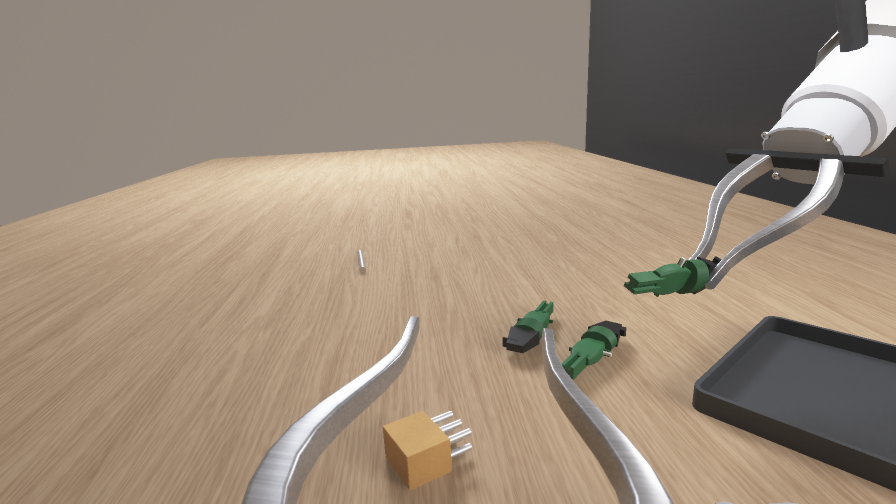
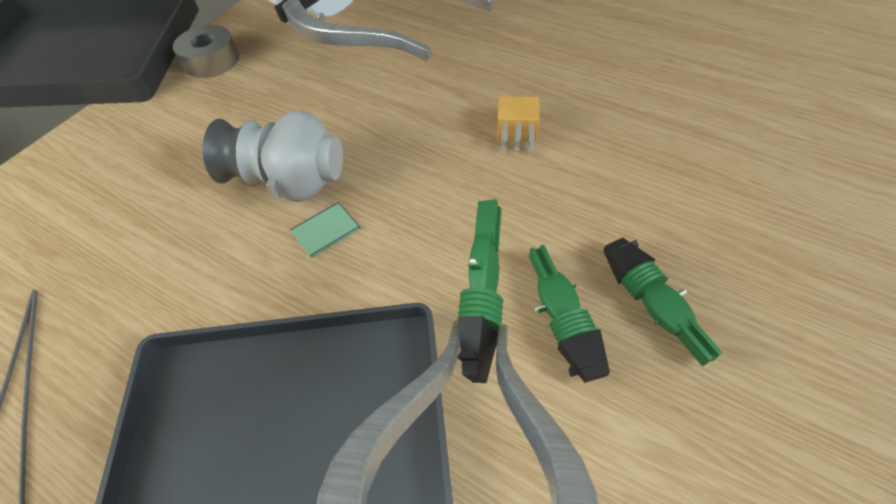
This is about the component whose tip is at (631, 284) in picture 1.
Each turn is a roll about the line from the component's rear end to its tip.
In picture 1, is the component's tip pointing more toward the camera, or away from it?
toward
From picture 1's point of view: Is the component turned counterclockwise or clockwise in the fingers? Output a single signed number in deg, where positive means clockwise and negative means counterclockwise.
19
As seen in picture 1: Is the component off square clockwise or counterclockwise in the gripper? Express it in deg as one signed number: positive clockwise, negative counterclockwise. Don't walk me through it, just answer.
19
